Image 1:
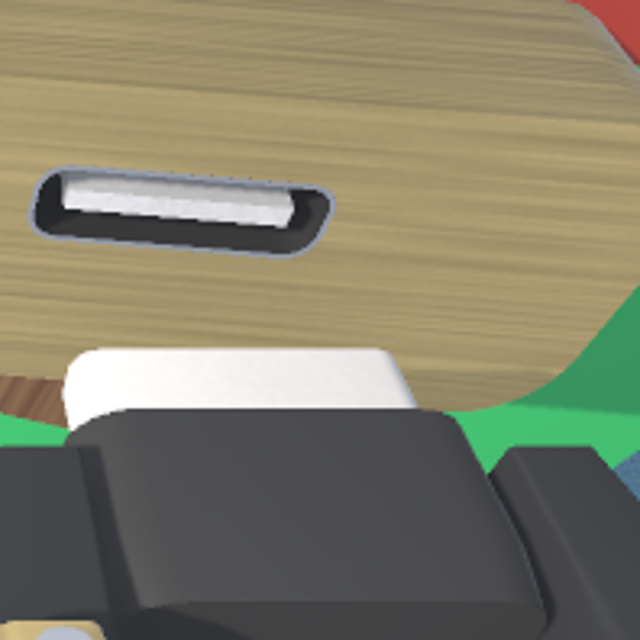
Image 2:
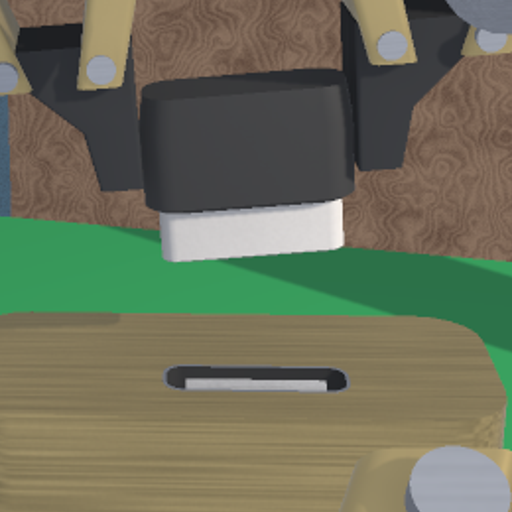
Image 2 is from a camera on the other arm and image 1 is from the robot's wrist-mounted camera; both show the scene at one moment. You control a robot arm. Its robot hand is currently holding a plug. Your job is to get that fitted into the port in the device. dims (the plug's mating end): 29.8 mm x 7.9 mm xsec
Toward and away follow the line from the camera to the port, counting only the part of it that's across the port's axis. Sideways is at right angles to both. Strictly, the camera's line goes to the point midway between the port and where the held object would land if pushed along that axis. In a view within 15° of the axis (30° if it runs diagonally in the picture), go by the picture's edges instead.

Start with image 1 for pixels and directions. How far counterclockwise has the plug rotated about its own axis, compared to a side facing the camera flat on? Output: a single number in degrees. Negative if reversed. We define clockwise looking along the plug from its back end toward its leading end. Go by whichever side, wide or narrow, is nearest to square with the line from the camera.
-28

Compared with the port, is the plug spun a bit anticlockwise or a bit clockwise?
anticlockwise

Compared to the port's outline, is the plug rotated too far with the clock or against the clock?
against

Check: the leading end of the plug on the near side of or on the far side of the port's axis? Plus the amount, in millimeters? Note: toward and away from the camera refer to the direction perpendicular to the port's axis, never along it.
far side, 1.5 mm

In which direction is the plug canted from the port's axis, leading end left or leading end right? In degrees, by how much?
left, 4 degrees

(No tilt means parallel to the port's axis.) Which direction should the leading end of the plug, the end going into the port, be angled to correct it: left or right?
right

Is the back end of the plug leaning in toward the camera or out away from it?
away

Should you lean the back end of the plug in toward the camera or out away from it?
toward
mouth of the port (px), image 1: (179, 213)
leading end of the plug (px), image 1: (225, 377)
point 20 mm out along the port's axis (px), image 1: (209, 342)
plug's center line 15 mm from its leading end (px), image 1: (269, 505)
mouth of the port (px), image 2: (256, 378)
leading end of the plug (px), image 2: (252, 248)
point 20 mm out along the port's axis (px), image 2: (259, 269)
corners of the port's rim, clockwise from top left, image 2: (166, 366), (343, 368), (348, 391), (166, 388)
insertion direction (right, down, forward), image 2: [0.01, 0.94, 0.34]
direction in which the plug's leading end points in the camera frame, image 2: [0.09, 0.94, 0.33]
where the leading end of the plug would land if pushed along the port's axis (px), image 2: (248, 375)
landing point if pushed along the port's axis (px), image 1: (188, 221)

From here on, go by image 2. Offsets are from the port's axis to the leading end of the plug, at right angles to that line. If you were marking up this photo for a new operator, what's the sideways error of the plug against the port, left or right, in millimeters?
Left, 1.3 mm
